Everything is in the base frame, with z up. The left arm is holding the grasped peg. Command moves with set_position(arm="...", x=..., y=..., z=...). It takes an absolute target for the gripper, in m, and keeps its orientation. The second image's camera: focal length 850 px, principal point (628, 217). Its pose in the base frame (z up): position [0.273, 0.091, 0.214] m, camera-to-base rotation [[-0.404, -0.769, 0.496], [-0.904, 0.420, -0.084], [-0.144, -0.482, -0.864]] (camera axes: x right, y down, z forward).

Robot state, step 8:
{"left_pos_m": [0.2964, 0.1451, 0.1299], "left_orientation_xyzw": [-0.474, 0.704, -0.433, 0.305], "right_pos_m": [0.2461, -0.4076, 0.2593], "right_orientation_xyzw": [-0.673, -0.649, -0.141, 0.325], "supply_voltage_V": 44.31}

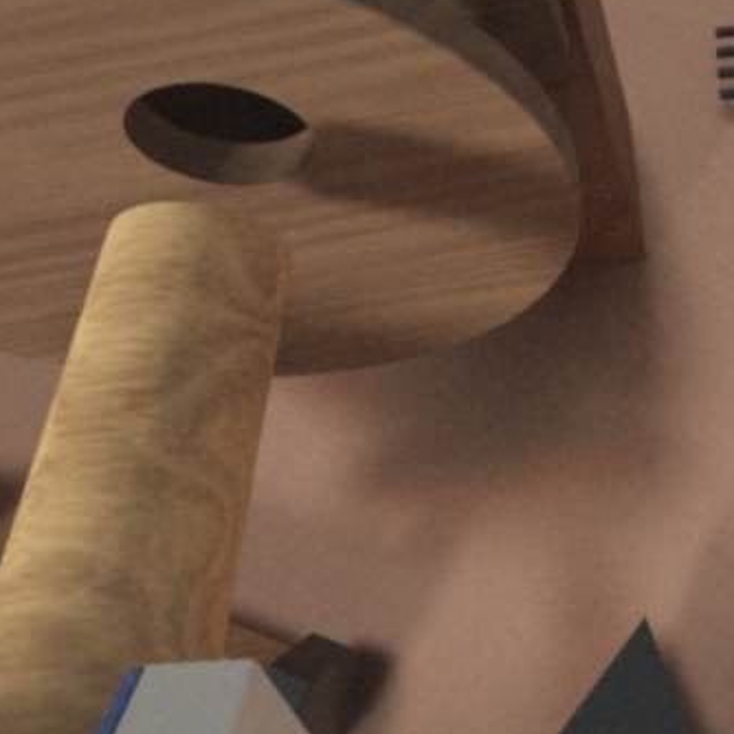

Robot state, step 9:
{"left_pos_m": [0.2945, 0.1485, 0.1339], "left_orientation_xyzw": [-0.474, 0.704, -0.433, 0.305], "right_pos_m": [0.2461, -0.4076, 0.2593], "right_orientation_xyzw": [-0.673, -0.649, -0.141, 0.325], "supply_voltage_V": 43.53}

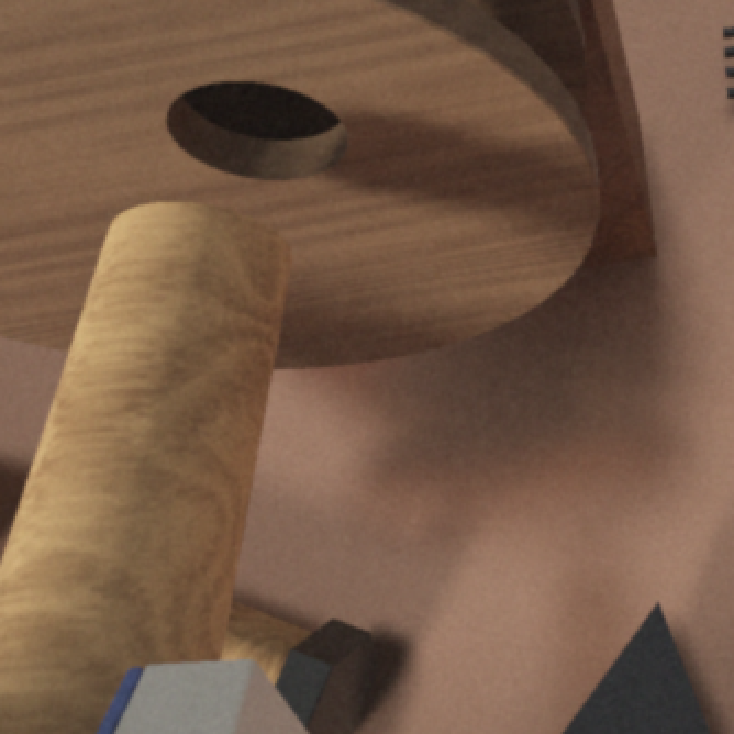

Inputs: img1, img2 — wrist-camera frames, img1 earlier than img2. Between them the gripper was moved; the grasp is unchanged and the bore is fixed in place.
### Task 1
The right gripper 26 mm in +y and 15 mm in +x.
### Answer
set_position(arm="right", x=0.2611, y=-0.3816, z=0.2593)
